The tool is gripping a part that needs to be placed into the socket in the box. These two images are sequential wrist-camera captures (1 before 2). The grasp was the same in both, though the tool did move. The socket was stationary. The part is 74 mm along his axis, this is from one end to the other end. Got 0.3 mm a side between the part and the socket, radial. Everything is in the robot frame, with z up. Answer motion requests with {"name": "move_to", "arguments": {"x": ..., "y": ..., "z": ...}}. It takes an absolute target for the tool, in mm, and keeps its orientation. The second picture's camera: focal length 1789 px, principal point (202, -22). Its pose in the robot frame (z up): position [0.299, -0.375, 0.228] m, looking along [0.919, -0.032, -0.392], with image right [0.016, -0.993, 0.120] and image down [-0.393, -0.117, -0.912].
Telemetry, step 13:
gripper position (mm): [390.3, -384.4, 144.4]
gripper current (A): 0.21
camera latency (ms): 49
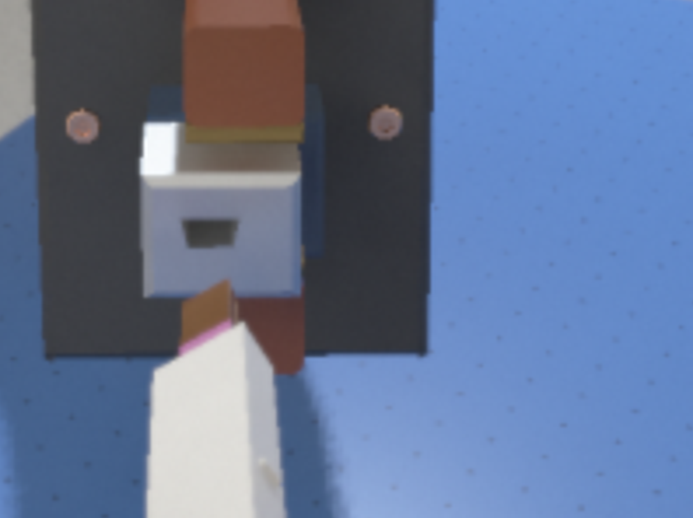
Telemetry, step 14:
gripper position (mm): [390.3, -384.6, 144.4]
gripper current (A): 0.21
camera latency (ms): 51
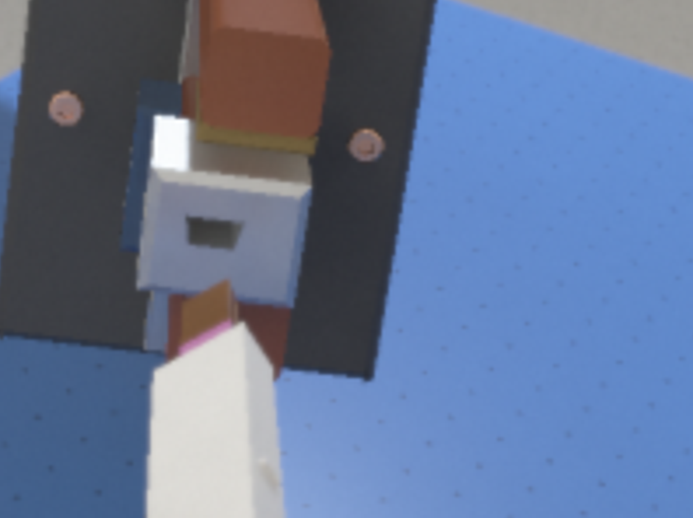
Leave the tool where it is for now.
{"name": "move_to", "arguments": {"x": 390.3, "y": -384.6, "z": 144.4}}

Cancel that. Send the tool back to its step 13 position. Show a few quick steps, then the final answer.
Now at [390.3, -384.6, 144.4]
Move by [0.0, 0.2, 0.0]
x: 390.3 + 0.0 = 390.3
y: -384.6 + 0.2 = -384.4
z: 144.4 + 0.0 = 144.4
=> {"name": "move_to", "arguments": {"x": 390.3, "y": -384.4, "z": 144.4}}
